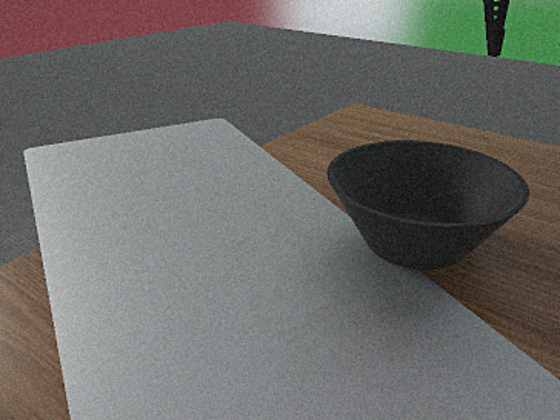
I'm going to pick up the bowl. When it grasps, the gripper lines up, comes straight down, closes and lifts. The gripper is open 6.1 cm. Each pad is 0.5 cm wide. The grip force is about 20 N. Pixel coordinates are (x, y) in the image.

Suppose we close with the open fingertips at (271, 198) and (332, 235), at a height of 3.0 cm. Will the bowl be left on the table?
Yes.
